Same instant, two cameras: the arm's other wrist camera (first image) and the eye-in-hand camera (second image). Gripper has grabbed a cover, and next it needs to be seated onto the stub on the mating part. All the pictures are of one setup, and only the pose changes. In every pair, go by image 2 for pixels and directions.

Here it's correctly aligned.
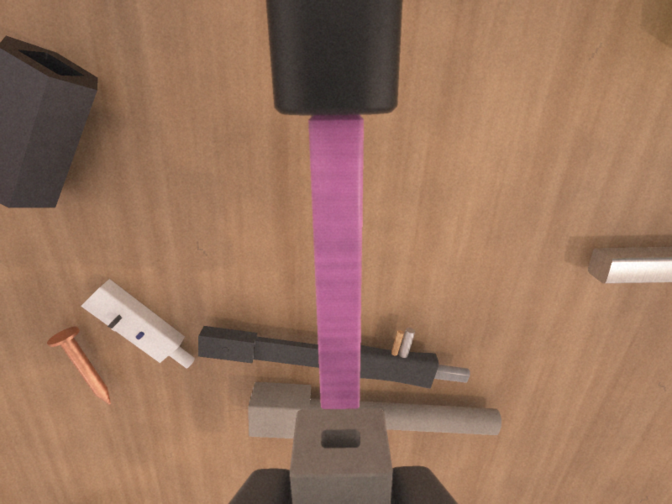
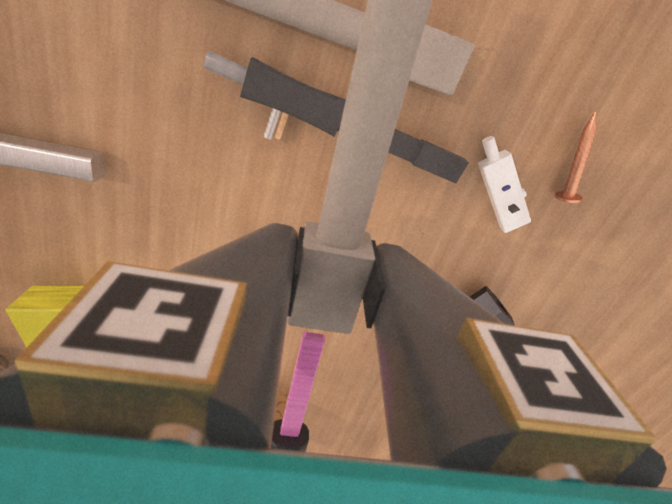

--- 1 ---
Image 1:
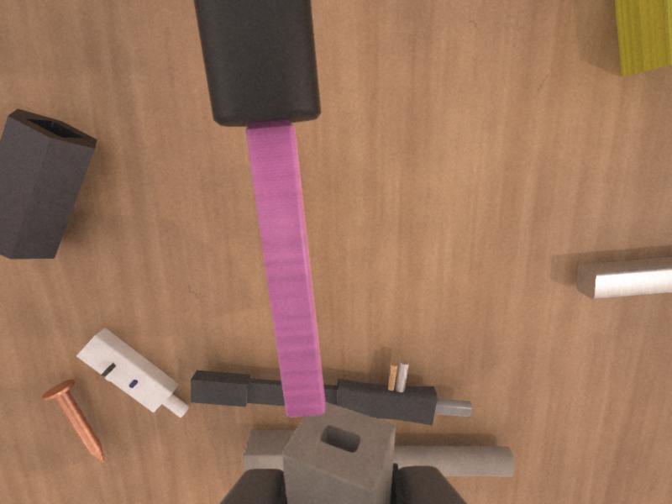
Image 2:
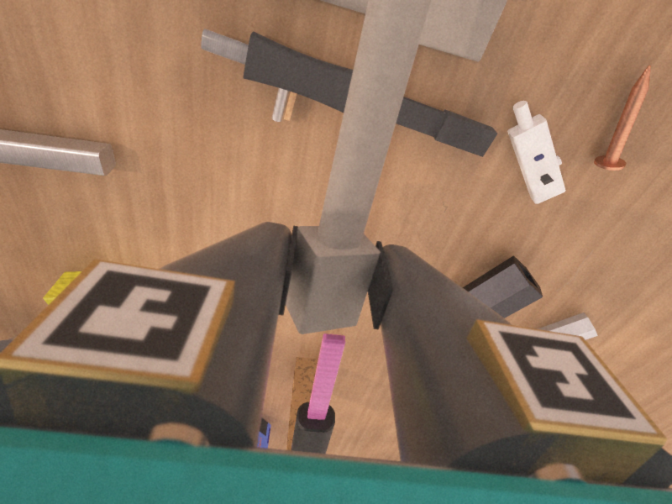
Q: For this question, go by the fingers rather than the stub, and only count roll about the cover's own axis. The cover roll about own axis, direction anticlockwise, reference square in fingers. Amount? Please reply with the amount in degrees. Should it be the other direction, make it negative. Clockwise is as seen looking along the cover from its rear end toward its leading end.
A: 23
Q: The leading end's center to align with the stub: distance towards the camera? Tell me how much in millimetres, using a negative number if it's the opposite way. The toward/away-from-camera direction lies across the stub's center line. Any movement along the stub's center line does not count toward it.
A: 1.1
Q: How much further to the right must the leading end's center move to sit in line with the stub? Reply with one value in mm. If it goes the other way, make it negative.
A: 5.0
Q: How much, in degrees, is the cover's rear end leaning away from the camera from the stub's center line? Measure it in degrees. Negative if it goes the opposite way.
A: 10
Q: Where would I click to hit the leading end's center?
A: [320, 313]
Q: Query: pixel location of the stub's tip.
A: [334, 337]
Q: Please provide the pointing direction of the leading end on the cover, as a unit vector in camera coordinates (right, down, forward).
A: [-0.22, 0.84, 0.49]
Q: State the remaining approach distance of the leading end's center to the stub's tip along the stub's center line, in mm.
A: 6.8 mm

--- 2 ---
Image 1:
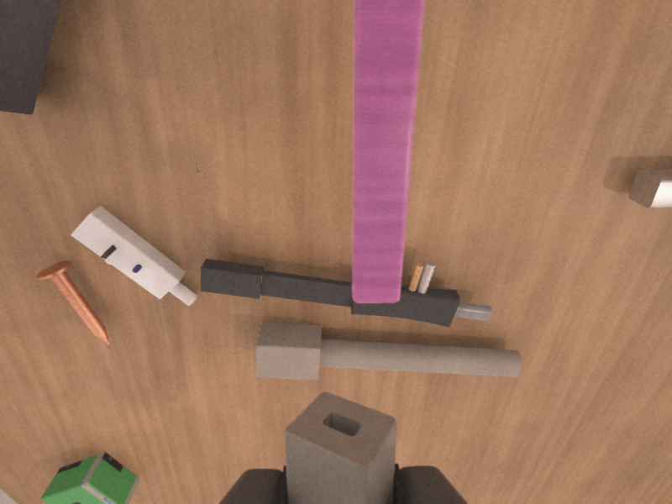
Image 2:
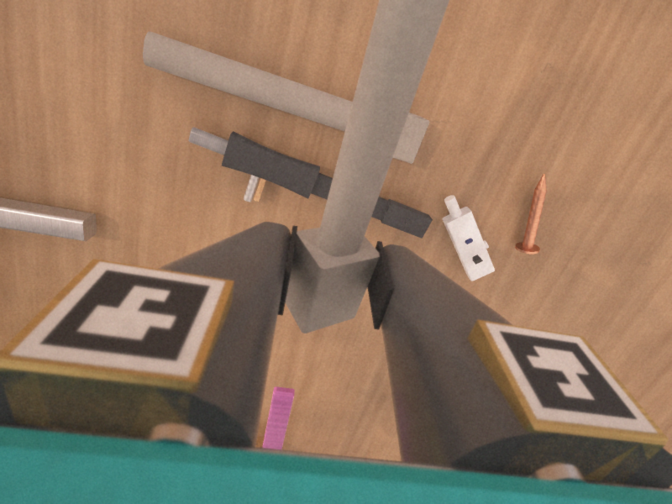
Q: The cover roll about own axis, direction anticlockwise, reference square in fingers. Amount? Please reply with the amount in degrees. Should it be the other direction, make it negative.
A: 30
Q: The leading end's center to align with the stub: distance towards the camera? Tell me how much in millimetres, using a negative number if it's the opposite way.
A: 2.8
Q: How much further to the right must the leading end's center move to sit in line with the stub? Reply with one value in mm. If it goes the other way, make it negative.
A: -4.2
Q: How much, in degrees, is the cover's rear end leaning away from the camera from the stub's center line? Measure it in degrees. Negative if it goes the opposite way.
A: -13
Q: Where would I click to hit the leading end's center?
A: [318, 307]
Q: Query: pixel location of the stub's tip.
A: [284, 389]
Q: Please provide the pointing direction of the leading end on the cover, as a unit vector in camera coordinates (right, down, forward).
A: [-0.24, 0.75, 0.62]
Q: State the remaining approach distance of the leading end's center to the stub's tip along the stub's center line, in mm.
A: 28.0 mm

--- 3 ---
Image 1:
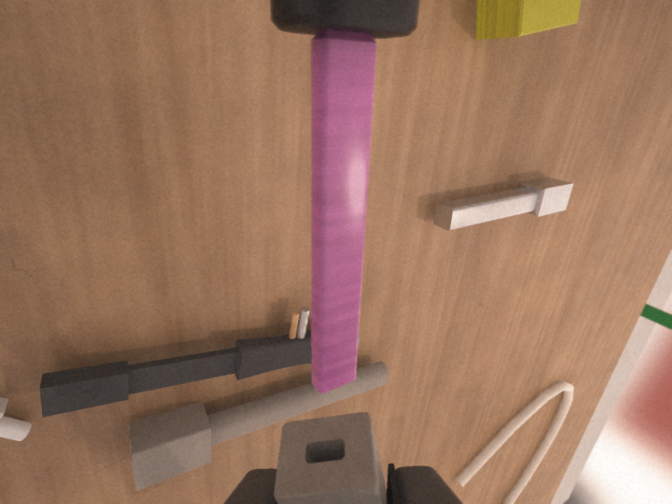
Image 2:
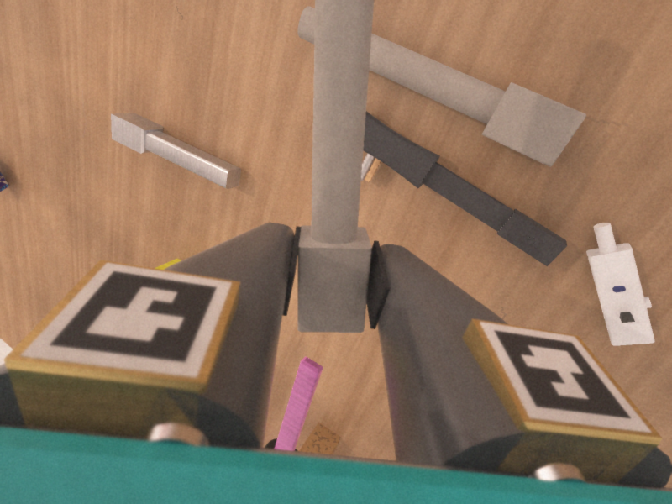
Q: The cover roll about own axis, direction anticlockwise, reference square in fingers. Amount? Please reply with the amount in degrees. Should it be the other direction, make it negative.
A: 0
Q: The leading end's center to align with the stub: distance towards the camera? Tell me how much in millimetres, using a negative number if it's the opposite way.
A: 1.3
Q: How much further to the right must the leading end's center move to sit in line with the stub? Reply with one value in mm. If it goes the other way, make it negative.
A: -0.8
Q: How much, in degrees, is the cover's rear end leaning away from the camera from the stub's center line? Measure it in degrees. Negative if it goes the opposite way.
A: 3
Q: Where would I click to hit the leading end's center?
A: [330, 317]
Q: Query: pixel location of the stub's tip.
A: [312, 362]
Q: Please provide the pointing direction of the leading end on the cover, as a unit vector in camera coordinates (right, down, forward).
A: [-0.05, 0.91, 0.42]
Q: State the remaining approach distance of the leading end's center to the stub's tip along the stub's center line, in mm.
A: 15.5 mm

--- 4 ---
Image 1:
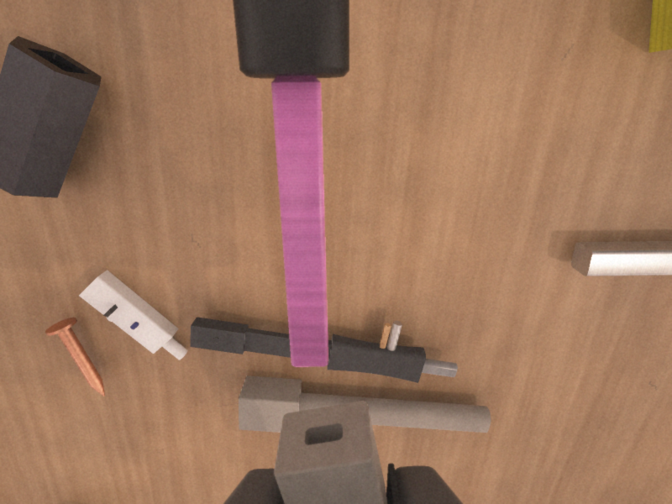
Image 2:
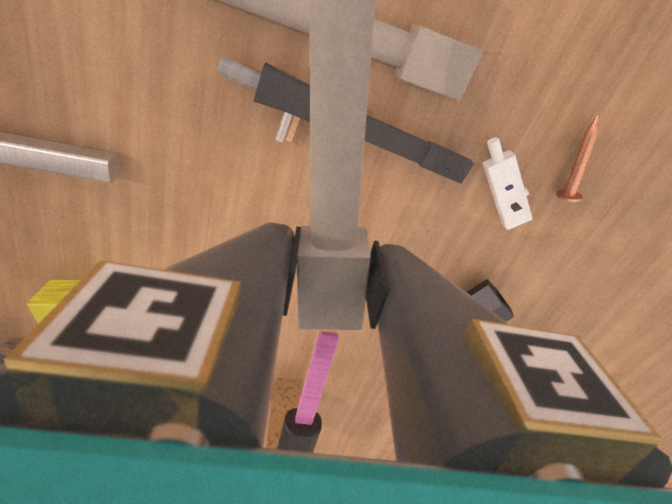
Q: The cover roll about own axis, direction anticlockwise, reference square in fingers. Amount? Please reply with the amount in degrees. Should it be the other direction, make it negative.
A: 0
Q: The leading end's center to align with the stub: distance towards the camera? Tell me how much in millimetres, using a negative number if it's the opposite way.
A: -4.0
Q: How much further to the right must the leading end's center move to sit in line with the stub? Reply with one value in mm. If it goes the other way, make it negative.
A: 1.3
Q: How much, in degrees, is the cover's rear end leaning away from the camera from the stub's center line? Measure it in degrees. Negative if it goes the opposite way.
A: -3
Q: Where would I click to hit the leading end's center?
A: [330, 312]
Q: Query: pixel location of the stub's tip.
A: [329, 333]
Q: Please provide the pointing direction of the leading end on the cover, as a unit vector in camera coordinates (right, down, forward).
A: [-0.04, 0.83, 0.56]
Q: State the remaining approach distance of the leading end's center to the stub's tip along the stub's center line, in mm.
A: 11.5 mm

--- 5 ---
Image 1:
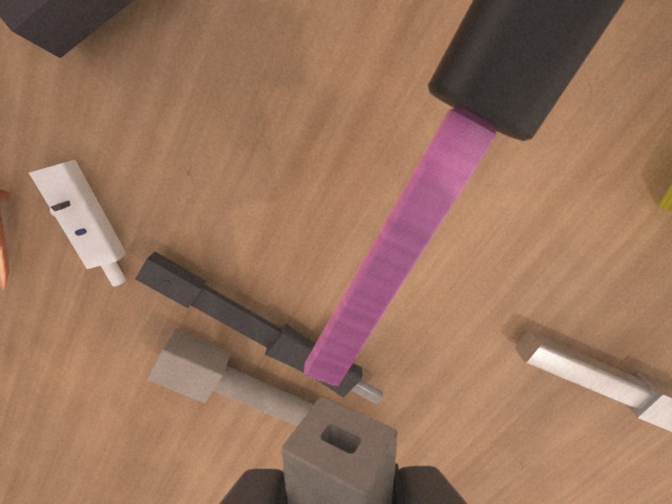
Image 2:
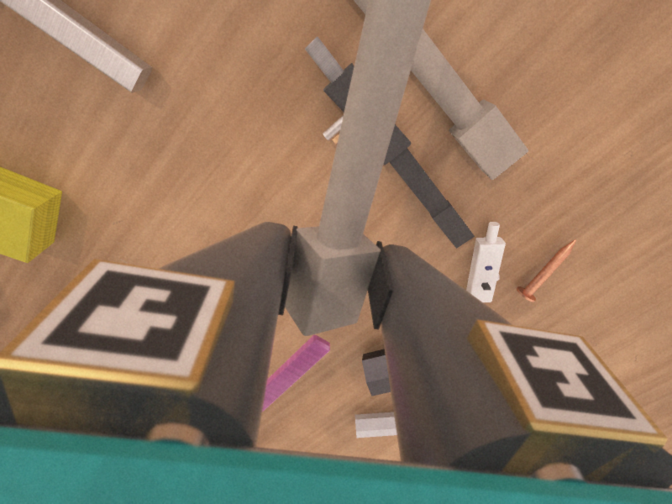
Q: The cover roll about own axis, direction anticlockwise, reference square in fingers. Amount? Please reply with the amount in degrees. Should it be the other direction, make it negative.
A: 30
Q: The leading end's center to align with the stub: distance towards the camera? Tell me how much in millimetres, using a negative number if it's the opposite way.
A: -5.7
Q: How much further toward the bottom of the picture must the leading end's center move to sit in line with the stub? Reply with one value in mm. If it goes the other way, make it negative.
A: 5.9
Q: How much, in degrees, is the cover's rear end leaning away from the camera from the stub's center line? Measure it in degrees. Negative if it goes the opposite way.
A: -14
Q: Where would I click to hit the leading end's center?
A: [320, 313]
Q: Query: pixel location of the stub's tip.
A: [323, 341]
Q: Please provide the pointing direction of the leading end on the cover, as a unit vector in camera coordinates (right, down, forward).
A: [-0.22, 0.84, 0.49]
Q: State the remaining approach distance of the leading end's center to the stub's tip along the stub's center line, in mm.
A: 8.7 mm
